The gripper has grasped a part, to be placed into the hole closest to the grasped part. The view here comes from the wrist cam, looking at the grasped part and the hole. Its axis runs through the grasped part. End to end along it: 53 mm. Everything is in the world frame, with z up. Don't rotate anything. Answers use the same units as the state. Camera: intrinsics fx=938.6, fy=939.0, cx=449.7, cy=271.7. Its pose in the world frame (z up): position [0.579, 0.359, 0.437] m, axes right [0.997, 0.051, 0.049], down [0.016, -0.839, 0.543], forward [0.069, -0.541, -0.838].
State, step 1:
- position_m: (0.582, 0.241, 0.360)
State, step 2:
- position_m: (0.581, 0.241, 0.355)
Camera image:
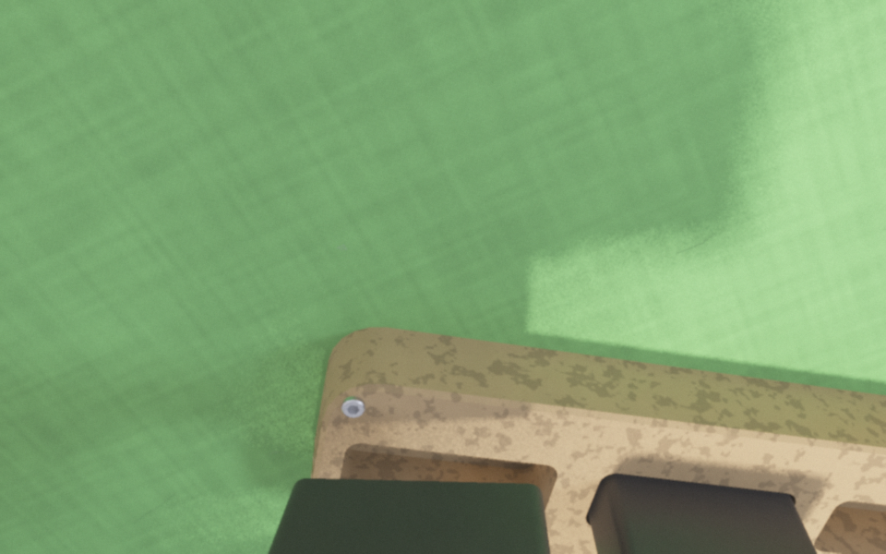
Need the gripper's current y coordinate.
0.241 m
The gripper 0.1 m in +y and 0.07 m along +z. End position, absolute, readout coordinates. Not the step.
(0.581, 0.341, 0.425)
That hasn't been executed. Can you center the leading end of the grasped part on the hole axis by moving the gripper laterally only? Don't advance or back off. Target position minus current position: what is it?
(0.008, -0.019, 0.000)
